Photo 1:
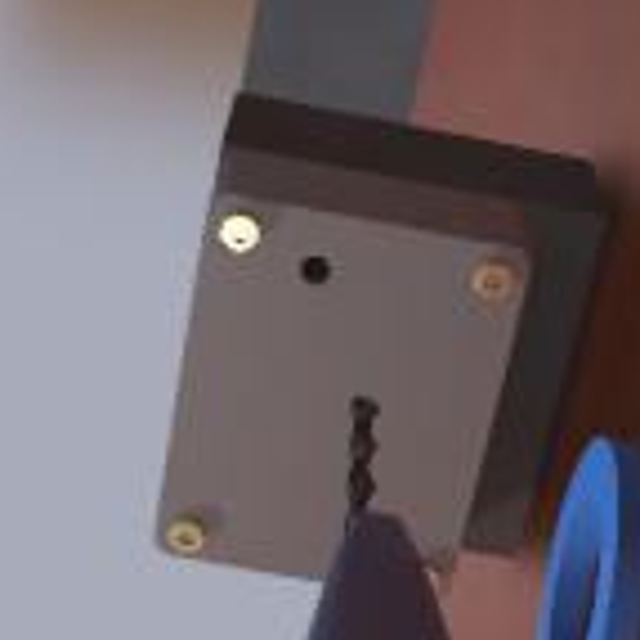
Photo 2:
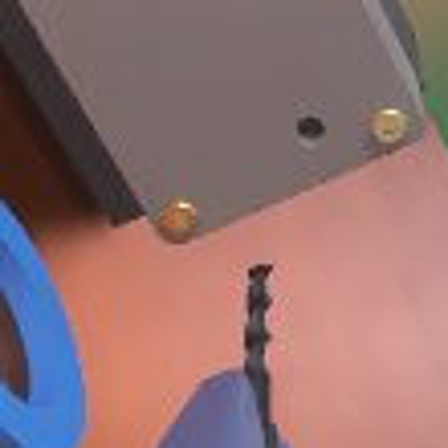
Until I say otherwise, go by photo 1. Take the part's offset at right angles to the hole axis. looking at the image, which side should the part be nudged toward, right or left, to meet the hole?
left

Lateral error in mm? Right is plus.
8.6 mm

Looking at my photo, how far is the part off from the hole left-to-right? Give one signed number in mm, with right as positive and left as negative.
+8.6 mm

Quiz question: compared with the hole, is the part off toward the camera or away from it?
Away from it

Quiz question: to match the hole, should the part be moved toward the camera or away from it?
Toward it

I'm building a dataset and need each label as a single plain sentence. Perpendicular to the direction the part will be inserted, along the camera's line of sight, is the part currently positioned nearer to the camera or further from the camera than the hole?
It is positioned further from the camera.
